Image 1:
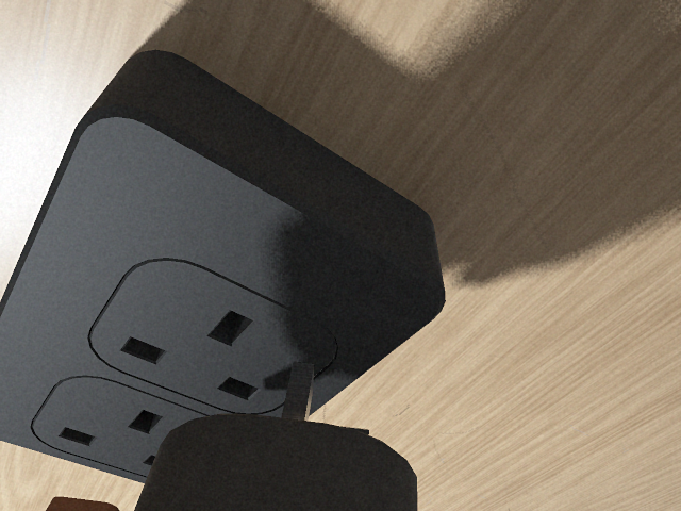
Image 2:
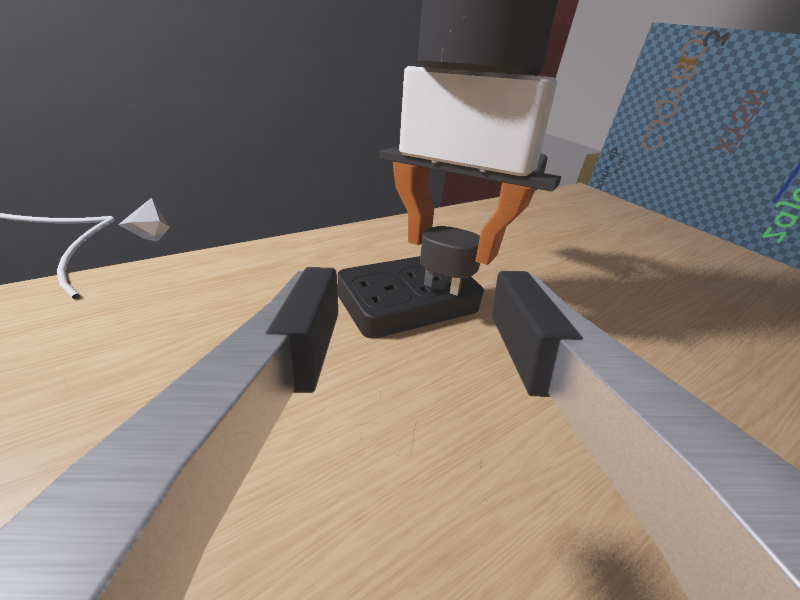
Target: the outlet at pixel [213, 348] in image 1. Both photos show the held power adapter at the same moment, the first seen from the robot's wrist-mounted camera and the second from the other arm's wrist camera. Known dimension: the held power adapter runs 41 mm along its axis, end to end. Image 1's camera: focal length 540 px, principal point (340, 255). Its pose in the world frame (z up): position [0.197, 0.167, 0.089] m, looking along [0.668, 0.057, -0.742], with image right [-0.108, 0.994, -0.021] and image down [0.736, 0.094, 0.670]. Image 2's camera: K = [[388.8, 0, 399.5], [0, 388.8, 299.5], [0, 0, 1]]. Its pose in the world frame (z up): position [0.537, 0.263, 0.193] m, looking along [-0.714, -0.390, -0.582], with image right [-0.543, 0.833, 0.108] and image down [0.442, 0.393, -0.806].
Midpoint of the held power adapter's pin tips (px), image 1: (303, 398)
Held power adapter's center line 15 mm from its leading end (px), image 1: (290, 466)
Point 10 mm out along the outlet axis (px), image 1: (203, 390)
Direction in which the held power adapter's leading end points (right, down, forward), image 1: [0.10, -0.62, 0.78]
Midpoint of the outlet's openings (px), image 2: (427, 280)
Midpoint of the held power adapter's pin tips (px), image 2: (446, 284)
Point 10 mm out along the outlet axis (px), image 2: (429, 269)
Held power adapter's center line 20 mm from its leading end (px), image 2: (449, 262)
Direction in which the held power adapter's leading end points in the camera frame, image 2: [-0.07, 0.86, 0.51]
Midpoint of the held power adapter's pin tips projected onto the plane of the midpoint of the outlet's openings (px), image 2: (444, 291)
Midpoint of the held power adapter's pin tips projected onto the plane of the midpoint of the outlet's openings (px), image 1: (305, 371)
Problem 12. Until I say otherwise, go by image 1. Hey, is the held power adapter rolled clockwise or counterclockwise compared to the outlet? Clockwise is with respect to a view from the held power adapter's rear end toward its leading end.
Counterclockwise
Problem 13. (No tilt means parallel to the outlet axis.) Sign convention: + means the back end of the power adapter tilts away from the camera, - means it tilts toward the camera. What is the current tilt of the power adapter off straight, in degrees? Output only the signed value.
-2.5
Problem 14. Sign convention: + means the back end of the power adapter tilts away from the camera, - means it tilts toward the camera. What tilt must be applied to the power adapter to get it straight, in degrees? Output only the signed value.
+2.5
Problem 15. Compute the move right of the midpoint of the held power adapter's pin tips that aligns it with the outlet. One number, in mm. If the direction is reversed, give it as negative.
-19.3
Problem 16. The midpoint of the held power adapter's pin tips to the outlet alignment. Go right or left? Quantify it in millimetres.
19.3 mm left
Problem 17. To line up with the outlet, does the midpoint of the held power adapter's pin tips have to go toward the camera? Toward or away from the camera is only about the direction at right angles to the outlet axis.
Yes
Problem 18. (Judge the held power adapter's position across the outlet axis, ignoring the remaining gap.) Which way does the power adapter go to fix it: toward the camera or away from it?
Toward the camera, 3.7 mm.
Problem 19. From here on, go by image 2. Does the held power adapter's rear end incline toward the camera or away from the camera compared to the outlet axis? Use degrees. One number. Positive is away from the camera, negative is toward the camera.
4.5
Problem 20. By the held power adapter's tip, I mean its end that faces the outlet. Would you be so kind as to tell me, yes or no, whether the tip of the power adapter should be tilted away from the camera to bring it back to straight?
Yes
